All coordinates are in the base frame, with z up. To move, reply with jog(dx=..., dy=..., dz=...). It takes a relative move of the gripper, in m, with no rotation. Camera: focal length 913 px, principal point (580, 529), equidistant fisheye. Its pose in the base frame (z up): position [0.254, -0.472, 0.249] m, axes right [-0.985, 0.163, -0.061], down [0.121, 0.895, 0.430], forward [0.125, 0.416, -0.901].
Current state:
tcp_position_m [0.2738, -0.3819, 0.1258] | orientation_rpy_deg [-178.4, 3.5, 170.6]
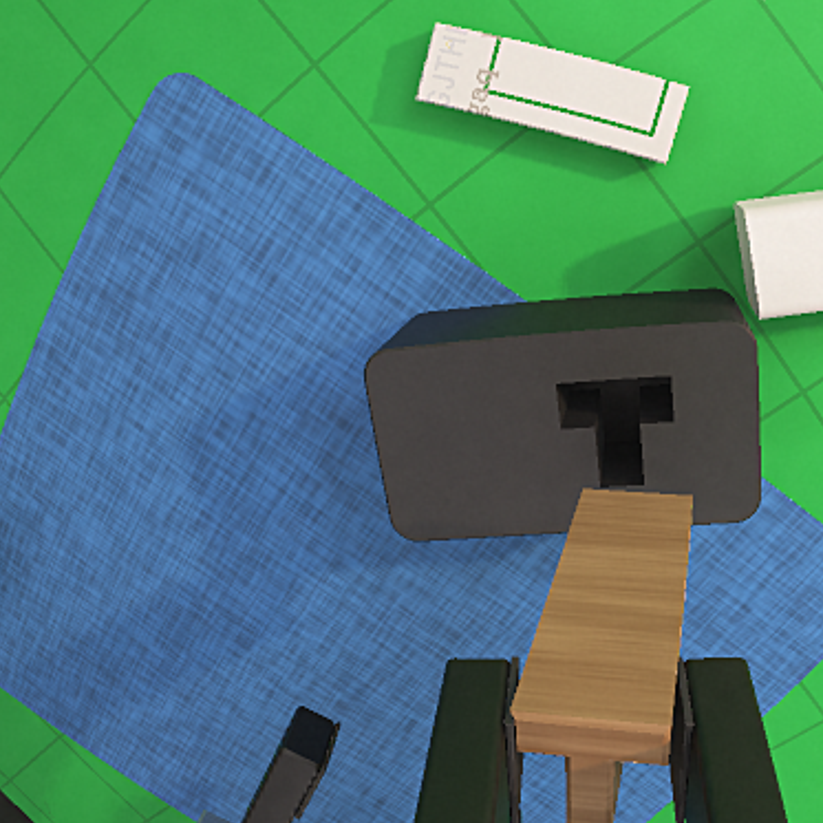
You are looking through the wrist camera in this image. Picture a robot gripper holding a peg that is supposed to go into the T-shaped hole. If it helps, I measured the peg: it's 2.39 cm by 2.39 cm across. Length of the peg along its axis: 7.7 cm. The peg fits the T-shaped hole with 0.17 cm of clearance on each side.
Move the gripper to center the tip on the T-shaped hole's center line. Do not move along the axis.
jog(dx=0.0023, dy=-0.0168, dz=0.0000)
